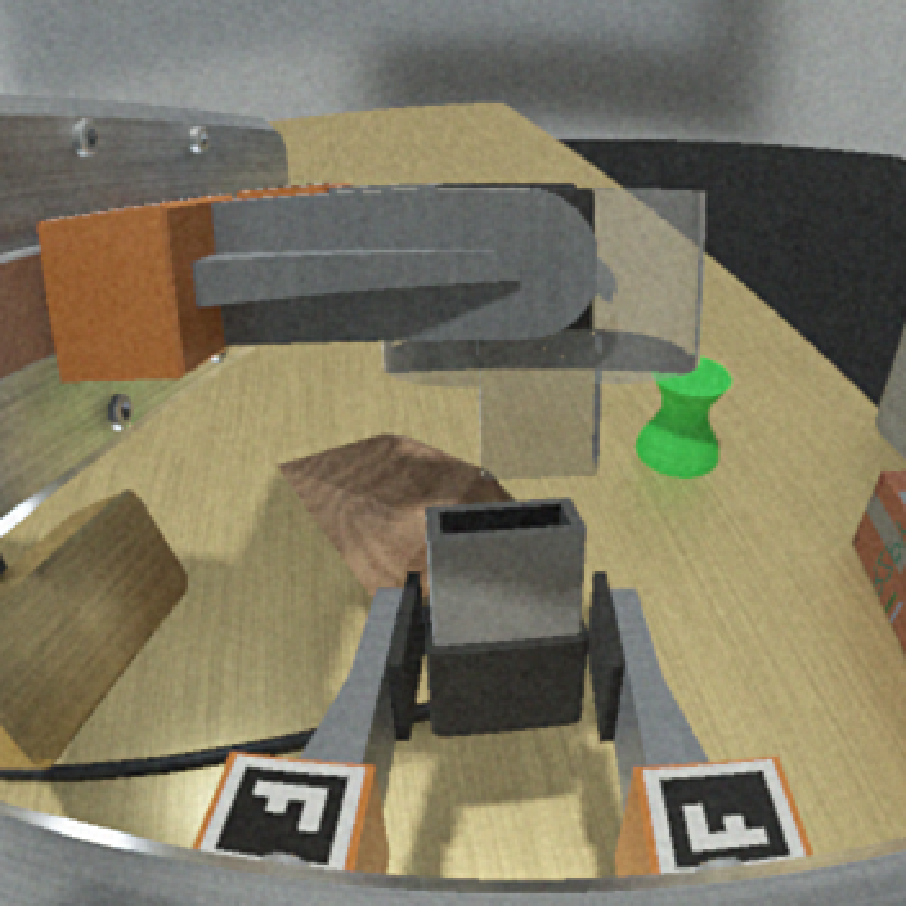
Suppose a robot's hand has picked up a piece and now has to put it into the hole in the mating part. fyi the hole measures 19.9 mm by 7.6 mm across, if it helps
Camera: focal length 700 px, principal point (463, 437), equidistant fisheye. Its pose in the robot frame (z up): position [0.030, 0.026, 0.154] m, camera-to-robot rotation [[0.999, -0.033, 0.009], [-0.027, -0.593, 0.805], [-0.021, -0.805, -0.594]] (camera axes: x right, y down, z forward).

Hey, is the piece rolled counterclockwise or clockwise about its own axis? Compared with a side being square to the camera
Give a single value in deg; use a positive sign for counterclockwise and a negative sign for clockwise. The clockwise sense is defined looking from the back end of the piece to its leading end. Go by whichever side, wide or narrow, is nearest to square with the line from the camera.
7

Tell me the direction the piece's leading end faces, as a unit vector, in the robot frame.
[0.00, -0.28, -0.96]

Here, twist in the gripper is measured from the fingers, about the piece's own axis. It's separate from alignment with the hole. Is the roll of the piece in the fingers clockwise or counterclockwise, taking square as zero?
Counterclockwise

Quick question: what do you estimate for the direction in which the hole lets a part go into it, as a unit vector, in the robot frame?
[0.00, -0.27, -0.96]

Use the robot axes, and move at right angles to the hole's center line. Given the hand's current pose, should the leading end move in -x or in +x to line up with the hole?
-x

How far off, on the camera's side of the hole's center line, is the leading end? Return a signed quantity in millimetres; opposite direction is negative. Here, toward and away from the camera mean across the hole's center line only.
-0.5
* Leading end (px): (538, 471)
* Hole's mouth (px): (503, 518)
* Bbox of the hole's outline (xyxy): [438, 503, 571, 534]
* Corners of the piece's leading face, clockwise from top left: (483, 467), (589, 463), (595, 475), (485, 480)
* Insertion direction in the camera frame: [0.03, 0.93, 0.36]
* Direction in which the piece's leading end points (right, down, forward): [0.03, 0.94, 0.34]
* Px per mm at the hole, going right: 6.4
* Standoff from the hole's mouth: 7.8 mm
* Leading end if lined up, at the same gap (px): (503, 473)
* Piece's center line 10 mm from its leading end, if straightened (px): (539, 409)
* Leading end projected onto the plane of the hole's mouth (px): (537, 517)
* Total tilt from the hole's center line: 1°
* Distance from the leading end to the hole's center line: 5.4 mm
